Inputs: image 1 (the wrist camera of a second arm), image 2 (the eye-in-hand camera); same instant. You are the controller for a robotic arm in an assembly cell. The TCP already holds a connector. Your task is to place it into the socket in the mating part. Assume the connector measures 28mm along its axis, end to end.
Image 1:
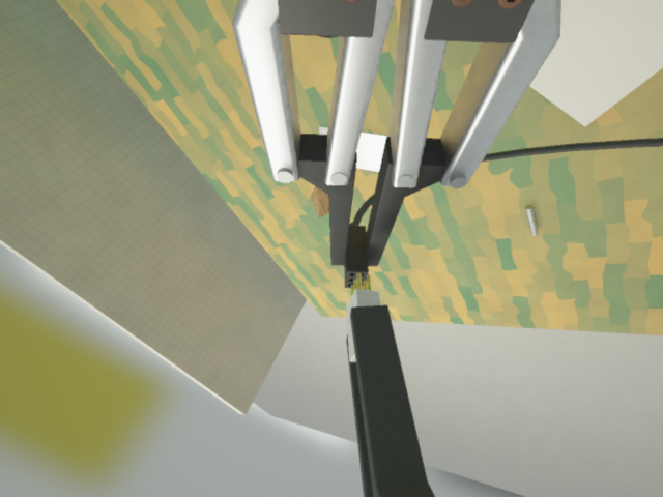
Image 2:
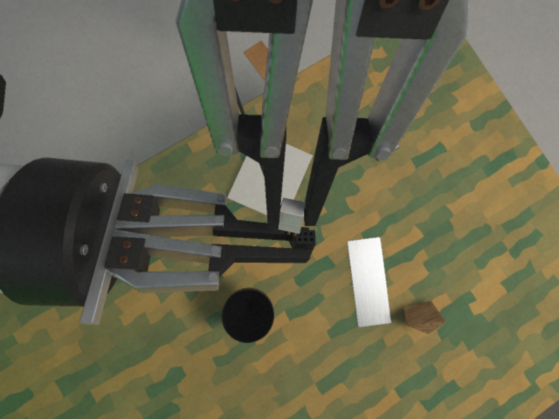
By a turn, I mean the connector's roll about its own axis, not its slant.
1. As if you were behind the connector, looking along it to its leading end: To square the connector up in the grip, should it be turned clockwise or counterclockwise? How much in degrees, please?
13° counterclockwise
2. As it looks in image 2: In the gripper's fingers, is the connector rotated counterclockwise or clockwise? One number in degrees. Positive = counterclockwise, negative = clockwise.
-13
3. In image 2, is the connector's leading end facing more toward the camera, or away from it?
away
